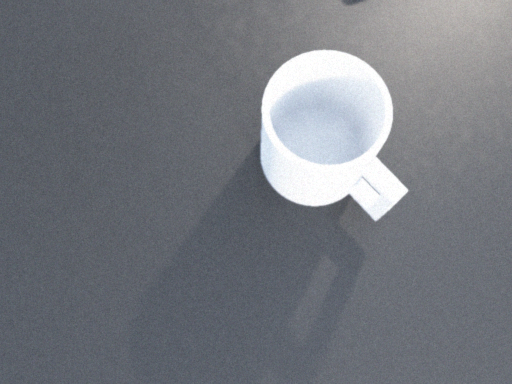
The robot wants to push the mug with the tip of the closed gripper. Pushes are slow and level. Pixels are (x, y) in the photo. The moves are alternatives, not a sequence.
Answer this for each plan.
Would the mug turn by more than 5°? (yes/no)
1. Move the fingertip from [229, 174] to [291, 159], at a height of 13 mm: no
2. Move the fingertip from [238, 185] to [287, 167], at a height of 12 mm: no
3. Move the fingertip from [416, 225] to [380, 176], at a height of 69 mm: no
